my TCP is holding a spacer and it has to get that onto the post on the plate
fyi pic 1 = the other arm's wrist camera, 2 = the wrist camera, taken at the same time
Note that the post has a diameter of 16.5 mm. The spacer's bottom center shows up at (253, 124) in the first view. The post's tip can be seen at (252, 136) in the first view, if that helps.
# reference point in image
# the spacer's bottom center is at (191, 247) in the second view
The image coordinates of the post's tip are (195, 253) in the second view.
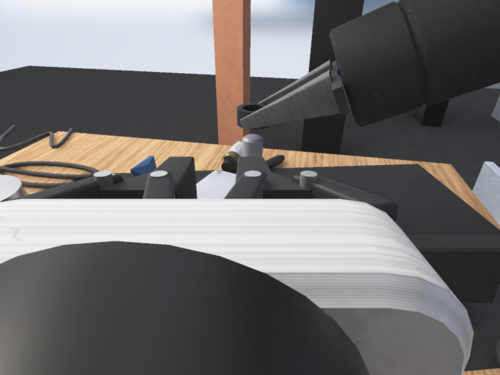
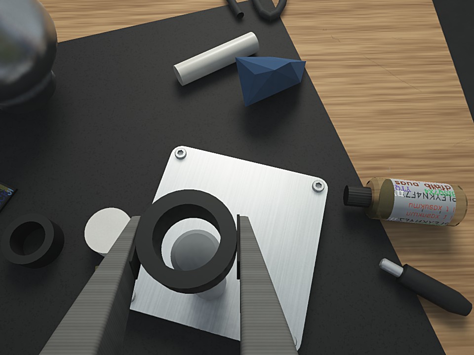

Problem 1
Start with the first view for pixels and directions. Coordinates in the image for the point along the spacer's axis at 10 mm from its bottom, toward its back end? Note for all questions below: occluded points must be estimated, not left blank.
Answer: (253, 111)

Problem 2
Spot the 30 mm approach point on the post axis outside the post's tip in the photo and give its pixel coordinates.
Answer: (253, 99)

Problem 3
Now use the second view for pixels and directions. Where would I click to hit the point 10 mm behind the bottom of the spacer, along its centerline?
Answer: (187, 238)

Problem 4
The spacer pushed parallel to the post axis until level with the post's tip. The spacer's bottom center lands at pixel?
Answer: (195, 254)

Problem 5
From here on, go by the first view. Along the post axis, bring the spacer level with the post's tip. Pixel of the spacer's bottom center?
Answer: (253, 136)

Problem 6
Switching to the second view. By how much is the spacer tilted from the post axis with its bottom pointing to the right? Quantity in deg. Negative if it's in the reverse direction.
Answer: 0

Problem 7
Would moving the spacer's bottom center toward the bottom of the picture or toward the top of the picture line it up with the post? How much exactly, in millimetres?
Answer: 0.6 mm up
